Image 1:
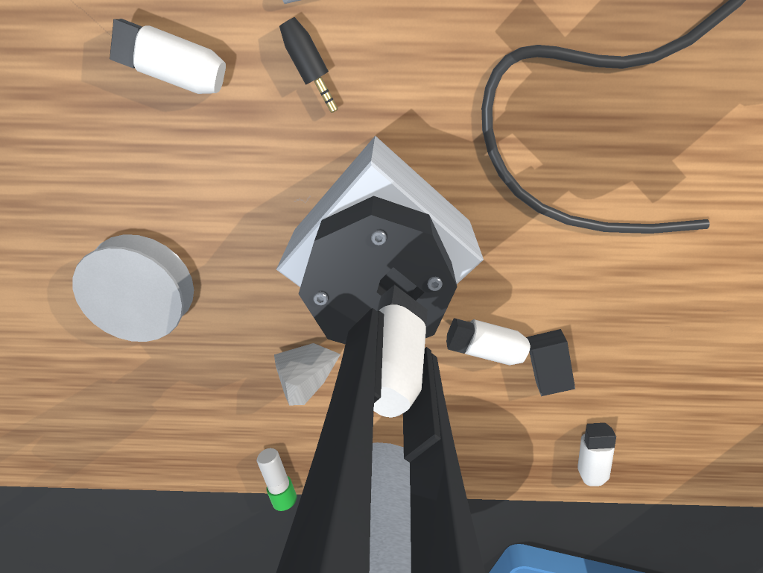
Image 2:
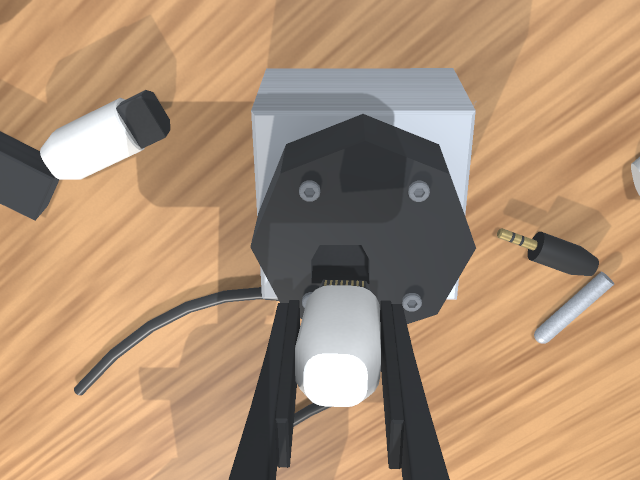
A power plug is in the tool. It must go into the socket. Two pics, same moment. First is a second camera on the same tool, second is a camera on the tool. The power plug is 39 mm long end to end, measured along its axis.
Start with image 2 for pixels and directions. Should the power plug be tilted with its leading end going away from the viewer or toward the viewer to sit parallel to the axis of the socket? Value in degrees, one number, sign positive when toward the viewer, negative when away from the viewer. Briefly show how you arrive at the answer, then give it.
If it were straight, the power plug would be seen about 33° from end-on
It's seen about 22° from end-on
Its back end leans 33 - 22 = 11° toward the viewer, so its leading end points away from the viewer
Final answer: 11
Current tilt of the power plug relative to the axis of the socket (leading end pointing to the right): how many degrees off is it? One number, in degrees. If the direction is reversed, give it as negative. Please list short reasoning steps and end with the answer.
Leading end at (344, 301)
30 mm back along its center line: (338, 358)
If it were straight, that would be at (344, 384)
The difference has a component of 6.8 px to the left
At about 5.07 px/mm, that's 6.8 / 5.07 = 1.3 mm
Its back end leans asin(1.3 / 30) = 2° that way, so its leading end points to the right
Final answer: 2
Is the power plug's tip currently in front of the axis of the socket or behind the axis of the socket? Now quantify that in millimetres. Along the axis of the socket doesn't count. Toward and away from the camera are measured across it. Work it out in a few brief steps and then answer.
Image 2: leading end at (344, 301), socket at (340, 264)
Image 1: leading end at (400, 305), socket at (398, 290)
Let g be the gap along the axis, d the offset away from image 2's camera, and s the offset to the right in image 2
s ≈ 1.0 mm
In image 2 it looks 8.6 mm out along the axis: 0.51 g + 0.86 d = 8.6
In image 1 it looks 4.9 mm out along the axis: 0.49 g - 0.64 d - 0.59 s = 4.9
Solving: g = 13.7 mm, d = 1.9 mm
Final answer: 1.9 mm behind
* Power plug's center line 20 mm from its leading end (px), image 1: (393, 350)
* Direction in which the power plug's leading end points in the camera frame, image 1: [0.12, -0.63, 0.77]
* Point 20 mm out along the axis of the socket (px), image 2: (340, 309)
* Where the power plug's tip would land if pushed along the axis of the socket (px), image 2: (344, 271)
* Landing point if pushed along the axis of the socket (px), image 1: (399, 285)
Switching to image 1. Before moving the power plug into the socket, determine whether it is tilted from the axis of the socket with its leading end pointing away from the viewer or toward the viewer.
Toward
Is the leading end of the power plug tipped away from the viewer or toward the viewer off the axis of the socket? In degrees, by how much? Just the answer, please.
10° toward
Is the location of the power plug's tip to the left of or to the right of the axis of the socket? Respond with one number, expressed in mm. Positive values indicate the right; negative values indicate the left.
0.6
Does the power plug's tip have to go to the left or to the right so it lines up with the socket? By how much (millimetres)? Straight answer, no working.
0.6 mm left
